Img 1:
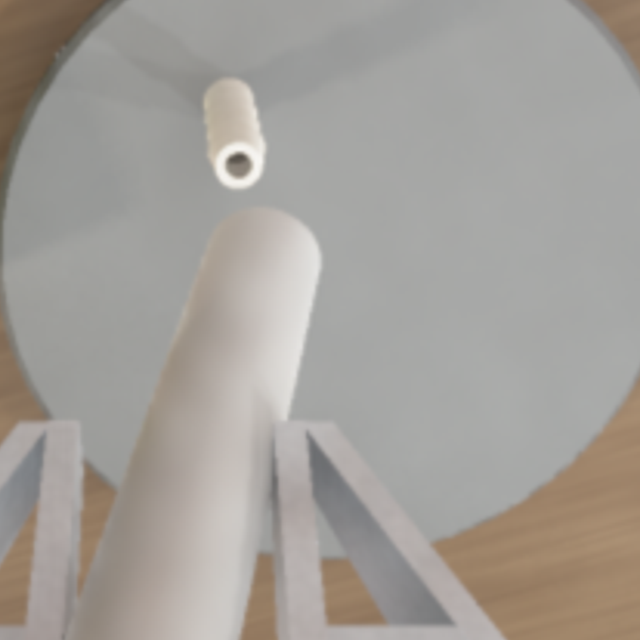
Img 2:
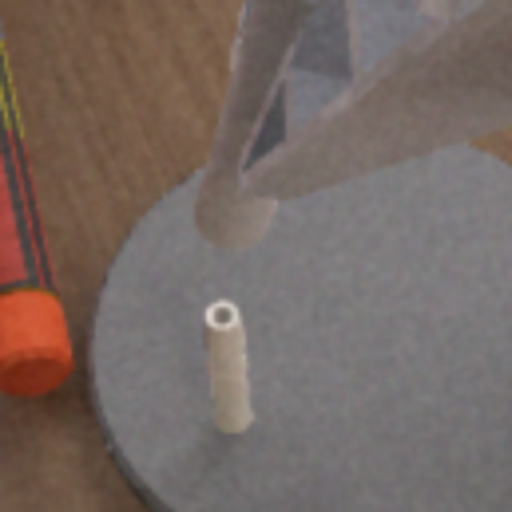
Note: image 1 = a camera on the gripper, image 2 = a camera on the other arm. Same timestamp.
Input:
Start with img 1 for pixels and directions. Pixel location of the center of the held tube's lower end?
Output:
[264, 255]
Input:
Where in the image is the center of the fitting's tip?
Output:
[238, 165]
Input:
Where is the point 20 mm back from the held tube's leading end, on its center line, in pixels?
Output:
[218, 414]
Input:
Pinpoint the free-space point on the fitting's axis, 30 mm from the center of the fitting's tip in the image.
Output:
[258, 289]
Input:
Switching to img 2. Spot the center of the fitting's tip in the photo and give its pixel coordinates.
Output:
[222, 315]
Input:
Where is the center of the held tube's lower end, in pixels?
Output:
[231, 217]
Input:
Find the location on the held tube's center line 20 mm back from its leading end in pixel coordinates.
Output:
[259, 131]
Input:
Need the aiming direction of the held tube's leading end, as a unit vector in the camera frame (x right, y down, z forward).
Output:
[-0.17, 0.37, 0.92]
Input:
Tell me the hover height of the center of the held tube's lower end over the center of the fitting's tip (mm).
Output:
17.7
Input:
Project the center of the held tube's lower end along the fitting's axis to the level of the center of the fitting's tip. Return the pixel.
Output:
[238, 306]
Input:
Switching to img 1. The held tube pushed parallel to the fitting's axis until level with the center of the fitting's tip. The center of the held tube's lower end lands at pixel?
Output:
[251, 187]
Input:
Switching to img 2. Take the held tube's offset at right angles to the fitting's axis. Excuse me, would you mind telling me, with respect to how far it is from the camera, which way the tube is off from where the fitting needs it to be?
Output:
Too far from the camera
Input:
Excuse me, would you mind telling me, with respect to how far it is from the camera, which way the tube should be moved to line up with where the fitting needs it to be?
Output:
Nearer the camera
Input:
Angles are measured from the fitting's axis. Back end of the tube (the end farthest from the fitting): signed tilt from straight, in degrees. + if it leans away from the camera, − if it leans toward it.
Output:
-11.7°
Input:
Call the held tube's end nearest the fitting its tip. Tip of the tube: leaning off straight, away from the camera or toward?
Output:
Away
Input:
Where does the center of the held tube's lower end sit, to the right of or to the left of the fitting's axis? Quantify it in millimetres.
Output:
2.0 mm right
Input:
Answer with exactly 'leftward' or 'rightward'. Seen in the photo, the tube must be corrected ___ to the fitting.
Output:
leftward
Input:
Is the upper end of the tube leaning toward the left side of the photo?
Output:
No
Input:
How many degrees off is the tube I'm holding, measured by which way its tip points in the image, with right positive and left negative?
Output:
-10.0°
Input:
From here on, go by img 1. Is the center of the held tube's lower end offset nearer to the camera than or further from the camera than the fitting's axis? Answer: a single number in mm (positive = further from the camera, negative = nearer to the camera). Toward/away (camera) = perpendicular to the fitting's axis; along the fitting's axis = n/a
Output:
2.1
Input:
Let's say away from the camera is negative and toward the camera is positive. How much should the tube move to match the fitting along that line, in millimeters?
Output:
+2.1 mm
